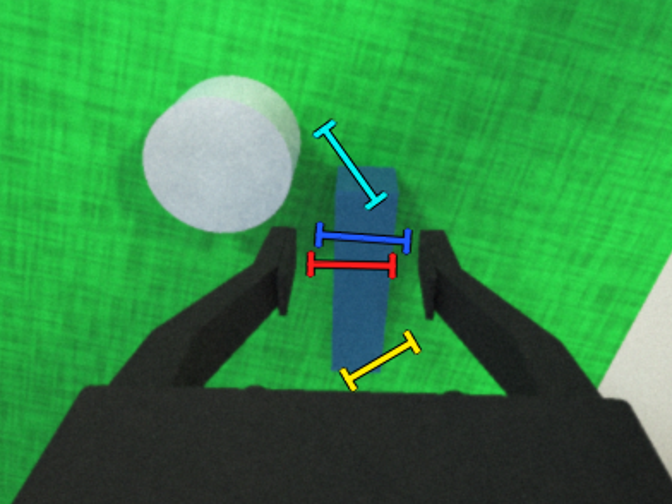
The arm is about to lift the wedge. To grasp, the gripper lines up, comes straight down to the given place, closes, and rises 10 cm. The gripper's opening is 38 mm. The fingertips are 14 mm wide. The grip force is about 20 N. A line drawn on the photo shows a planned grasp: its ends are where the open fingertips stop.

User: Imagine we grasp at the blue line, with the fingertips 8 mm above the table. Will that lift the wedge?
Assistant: Yes
